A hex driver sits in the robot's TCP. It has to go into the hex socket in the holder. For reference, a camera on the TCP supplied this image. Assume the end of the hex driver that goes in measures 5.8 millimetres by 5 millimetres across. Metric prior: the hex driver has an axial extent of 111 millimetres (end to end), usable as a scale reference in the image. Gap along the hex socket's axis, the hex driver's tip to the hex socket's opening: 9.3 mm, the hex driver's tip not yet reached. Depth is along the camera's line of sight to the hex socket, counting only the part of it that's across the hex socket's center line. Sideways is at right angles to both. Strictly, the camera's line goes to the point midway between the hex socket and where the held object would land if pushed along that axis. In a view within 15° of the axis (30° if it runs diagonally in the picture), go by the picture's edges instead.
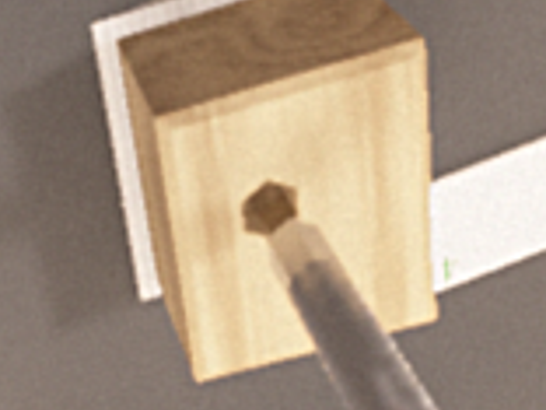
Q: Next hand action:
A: It's lined up and straight, so guide it straight in.
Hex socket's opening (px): [270, 210]
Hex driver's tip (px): [292, 243]
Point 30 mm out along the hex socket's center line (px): [348, 342]
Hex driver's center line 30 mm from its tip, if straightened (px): [379, 390]
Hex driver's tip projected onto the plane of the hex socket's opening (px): [270, 207]
